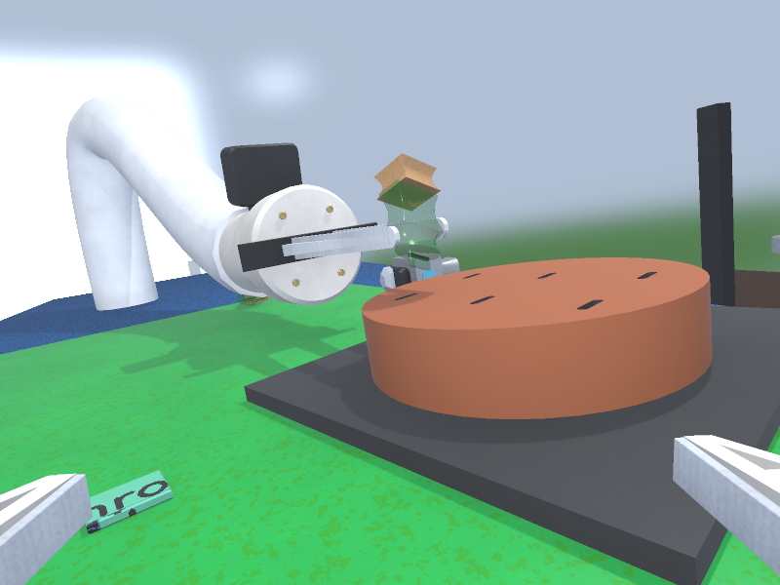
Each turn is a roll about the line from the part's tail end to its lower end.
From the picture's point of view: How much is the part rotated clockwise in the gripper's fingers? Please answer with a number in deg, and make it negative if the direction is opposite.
13
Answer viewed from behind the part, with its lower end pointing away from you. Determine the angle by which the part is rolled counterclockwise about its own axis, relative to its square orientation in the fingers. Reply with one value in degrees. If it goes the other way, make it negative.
13
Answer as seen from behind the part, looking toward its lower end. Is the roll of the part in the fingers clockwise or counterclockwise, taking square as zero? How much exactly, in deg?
13° counterclockwise
